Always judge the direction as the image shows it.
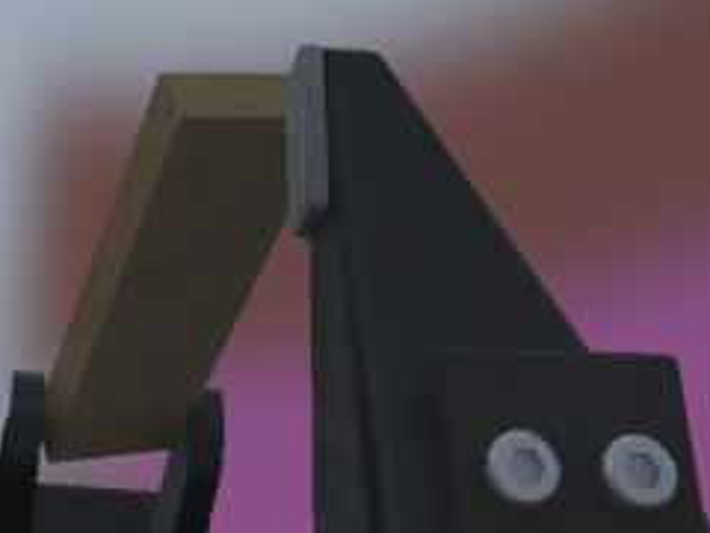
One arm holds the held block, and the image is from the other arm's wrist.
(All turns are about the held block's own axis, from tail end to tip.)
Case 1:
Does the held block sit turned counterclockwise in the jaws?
Yes

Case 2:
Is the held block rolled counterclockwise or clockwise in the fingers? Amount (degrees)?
17 degrees counterclockwise
